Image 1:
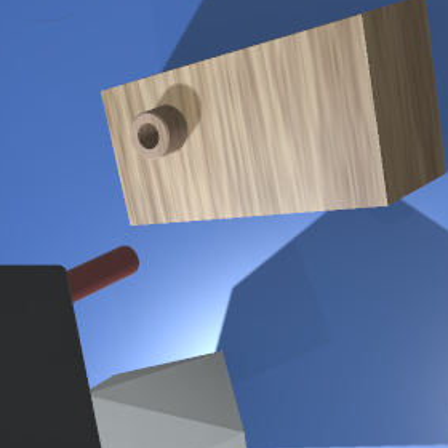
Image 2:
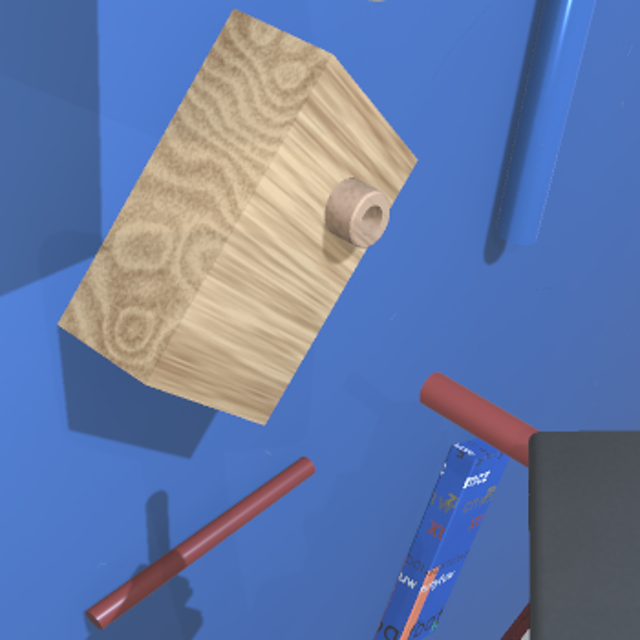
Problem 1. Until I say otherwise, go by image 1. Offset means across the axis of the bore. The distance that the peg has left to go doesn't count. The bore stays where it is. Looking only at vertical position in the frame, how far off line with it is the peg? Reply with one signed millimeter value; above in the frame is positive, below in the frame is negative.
-21.4 mm
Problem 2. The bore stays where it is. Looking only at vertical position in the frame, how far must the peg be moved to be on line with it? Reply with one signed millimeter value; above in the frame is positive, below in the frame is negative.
+21.4 mm
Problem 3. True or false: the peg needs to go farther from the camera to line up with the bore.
True
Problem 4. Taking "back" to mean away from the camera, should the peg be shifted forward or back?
back
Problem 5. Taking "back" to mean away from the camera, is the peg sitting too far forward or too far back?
too far forward
